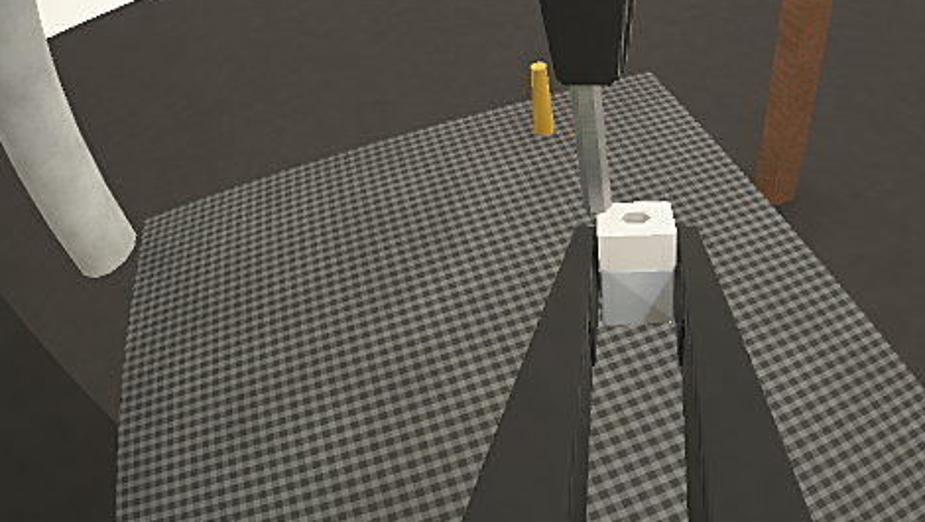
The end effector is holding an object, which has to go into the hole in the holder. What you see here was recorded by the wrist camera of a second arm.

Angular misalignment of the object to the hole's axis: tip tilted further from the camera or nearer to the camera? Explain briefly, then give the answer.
If it were straight, the object would be seen about 64° from end-on
It's seen about 61° from end-on
Its back end leans 64 - 61 = 3° nearer to the camera, so its tip points further from the camera
Final answer: further
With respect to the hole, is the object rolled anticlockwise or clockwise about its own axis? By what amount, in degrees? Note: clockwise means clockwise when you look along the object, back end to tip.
Unclear from this view: somewhere between 17 deg clockwise and 16 deg anticlockwise. A closer look or another angle would help.
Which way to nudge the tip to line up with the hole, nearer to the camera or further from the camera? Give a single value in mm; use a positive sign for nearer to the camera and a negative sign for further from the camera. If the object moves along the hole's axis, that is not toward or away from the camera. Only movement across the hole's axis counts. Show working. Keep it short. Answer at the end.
Tip at [598, 208], hole at [635, 216]
Gap along the axis ≈ 0.5 mm
Pushed straight in, it lands at [598, 210]
Its miss has a component of 8.0 px further from the camera
Scale that way ≈ 2.0 px/mm
Offset = 8.0 / 2.0 = 4.0 mm
Final answer: 4.0
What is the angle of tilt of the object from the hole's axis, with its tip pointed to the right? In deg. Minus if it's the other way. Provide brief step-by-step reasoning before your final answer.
Tip at [598, 208]
20 mm back along its center line: [589, 125]
If it were straight, that would be at [594, 123]
The difference has a component of 4.7 px to the left
At about 4.72 px/mm, that's 4.7 / 4.72 = 1.0 mm
Its back end leans asin(1.0 / 20) = 3° that way, so its tip points to the right
Final answer: 3
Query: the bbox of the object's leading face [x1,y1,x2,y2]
[584, 202, 611, 214]
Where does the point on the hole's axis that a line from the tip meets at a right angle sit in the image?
[635, 215]
